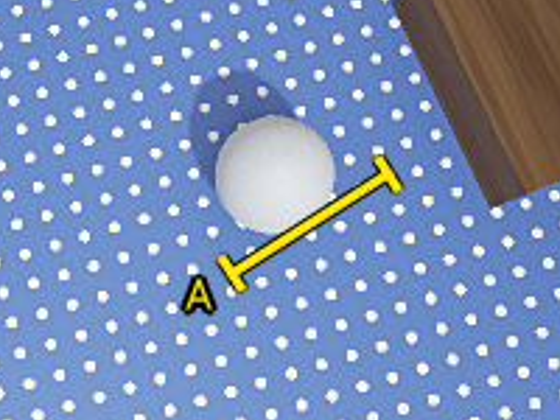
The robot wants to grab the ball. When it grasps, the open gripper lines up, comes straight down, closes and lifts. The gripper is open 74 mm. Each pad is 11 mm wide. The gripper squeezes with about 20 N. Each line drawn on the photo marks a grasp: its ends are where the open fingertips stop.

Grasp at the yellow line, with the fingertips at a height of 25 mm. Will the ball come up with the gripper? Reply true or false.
false
